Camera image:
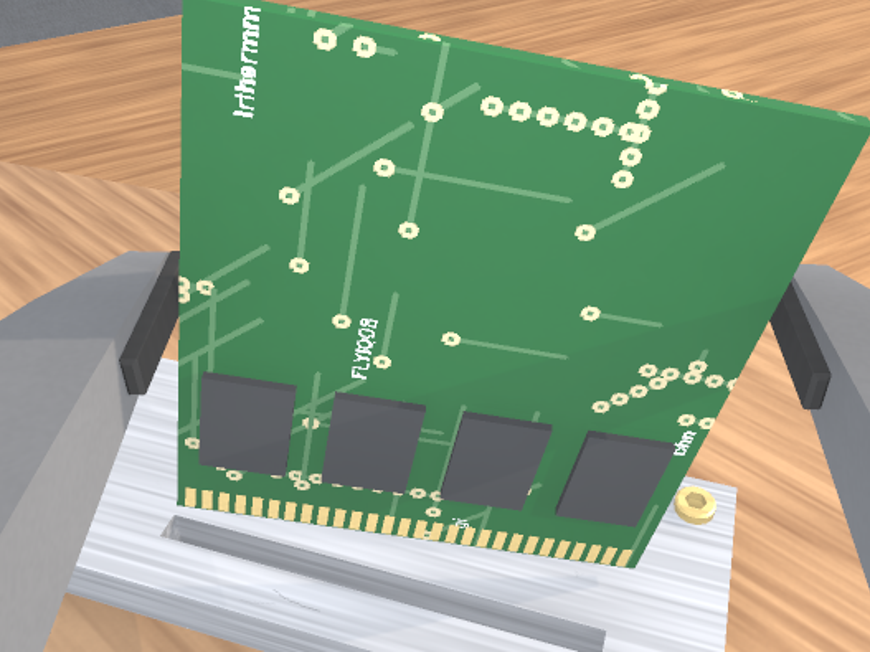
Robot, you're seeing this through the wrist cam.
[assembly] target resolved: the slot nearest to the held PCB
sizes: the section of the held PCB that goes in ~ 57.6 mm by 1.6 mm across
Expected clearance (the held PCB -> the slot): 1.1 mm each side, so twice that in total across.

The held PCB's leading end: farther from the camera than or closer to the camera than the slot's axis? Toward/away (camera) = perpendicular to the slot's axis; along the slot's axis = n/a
Farther

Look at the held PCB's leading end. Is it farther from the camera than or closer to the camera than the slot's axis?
Farther

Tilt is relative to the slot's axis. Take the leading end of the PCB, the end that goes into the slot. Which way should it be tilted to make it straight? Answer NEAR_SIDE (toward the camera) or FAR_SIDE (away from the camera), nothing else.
NEAR_SIDE

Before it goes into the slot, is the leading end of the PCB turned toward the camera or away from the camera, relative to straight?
away

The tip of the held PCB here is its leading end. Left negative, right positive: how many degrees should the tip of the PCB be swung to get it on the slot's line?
10°

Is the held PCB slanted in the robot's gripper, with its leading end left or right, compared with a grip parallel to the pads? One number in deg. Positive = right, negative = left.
-11

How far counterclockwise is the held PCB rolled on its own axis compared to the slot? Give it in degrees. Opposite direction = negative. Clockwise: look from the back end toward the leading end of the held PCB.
15

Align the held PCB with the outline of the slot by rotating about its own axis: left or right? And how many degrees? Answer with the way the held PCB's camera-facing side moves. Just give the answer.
15° left

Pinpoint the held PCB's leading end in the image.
(411, 533)

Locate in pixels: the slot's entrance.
(372, 581)

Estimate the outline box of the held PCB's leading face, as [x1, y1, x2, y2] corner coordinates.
[184, 496, 627, 568]

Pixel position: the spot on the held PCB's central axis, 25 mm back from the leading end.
(447, 399)

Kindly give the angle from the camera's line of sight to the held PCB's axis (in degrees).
35

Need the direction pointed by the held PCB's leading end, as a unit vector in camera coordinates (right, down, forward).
[-0.19, 0.77, 0.61]

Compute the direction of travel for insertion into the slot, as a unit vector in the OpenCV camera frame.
[-0.01, 0.82, 0.58]

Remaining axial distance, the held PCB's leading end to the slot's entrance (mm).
7.6 mm

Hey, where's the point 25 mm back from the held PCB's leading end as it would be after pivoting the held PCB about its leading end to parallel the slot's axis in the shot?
(406, 387)

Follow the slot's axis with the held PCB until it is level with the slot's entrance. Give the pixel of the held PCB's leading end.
(412, 570)
